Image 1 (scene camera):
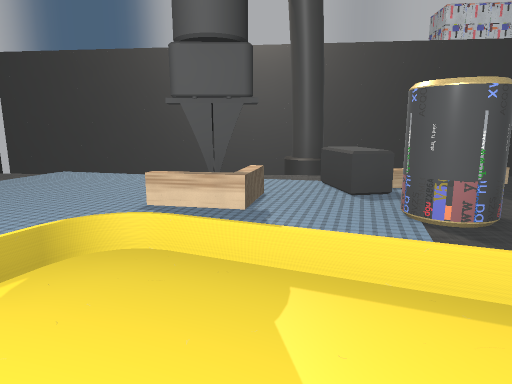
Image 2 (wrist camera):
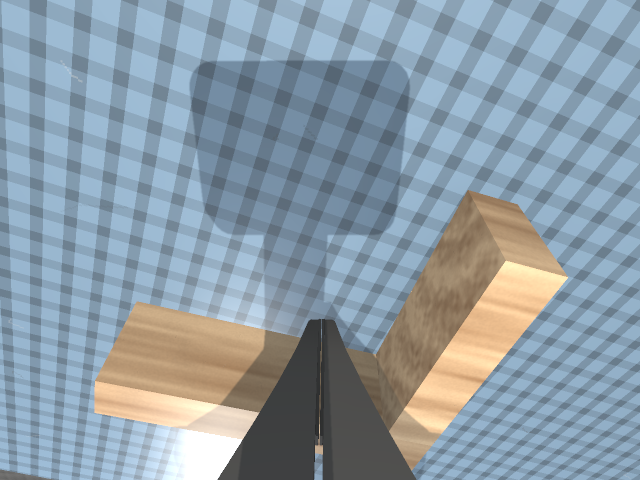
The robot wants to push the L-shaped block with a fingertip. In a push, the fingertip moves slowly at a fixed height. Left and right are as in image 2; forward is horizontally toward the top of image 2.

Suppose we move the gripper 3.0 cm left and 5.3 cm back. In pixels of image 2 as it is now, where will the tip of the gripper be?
(237, 429)

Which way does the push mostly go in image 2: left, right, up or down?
down

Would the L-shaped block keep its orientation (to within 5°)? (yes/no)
no

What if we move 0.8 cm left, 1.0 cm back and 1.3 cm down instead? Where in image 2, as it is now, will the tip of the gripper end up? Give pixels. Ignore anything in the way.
(298, 315)
